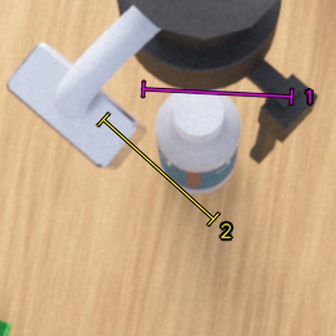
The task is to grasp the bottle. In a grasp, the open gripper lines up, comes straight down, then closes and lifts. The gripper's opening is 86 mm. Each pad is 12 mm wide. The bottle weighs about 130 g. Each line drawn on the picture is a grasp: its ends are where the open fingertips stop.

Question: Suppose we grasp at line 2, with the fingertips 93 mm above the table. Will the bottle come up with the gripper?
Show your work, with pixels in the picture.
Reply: Open fingertips: [103, 119] and [213, 219]
Way in: clear.
Between the pads: nothing. They close 14 mm to the side of it.
Answer: No.
